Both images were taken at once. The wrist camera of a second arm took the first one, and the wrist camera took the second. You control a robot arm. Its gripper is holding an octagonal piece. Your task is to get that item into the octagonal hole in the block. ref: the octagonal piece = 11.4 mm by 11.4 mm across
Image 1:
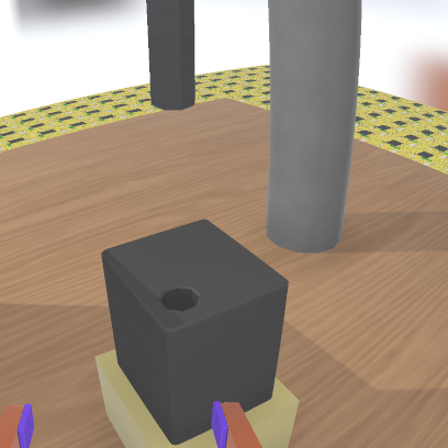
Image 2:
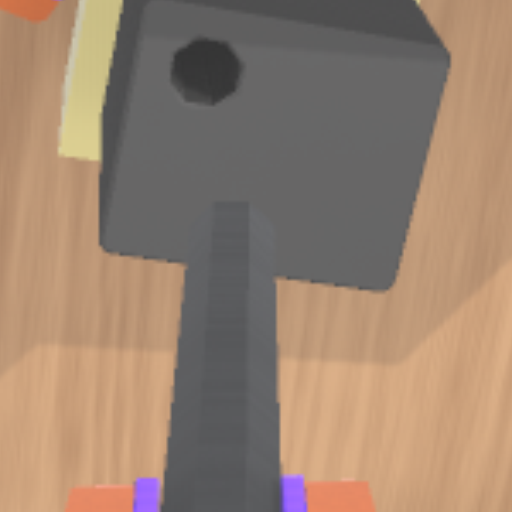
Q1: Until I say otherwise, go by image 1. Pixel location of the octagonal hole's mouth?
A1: (180, 297)
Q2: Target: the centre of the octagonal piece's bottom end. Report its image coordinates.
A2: (173, 104)
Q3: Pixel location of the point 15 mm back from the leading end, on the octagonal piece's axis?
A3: (172, 49)
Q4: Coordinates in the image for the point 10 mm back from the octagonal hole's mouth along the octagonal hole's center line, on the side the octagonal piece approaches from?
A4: (179, 272)
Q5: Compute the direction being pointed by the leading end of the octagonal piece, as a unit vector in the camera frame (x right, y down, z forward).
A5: [0.05, 0.79, 0.62]
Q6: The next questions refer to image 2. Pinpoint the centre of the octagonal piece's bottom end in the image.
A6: (232, 238)
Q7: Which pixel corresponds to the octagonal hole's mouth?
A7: (205, 73)
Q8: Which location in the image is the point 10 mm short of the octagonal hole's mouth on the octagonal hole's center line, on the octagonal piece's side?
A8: (209, 93)
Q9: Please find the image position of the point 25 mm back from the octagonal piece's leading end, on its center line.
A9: (228, 325)
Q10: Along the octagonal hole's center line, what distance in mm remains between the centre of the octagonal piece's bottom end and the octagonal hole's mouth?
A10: 63.7 mm
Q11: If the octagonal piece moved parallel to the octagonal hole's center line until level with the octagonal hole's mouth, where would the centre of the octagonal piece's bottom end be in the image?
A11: (204, 78)
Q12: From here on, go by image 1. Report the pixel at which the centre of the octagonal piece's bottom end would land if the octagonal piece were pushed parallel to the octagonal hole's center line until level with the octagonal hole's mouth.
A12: (182, 296)
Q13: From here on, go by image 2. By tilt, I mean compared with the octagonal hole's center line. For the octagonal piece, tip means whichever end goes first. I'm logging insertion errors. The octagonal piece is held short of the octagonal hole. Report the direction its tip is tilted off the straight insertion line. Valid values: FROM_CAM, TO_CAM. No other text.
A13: FROM_CAM
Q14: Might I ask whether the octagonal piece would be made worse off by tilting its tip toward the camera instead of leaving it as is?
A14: No
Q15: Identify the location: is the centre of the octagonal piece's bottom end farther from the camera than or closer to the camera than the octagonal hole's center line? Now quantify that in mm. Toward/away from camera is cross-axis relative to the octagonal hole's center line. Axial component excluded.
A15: 0.8 mm farther
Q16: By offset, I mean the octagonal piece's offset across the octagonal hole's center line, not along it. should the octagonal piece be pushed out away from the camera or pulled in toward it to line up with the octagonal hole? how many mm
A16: pulled in toward the camera, 0.8 mm
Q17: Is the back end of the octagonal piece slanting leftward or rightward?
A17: It slants leftward.
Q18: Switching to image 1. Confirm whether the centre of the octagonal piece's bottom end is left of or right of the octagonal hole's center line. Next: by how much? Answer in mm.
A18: 0.8 mm right
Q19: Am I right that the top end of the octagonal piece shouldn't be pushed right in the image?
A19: Yes
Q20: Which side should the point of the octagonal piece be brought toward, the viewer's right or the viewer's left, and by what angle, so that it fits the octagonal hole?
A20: The viewer's right, 2°
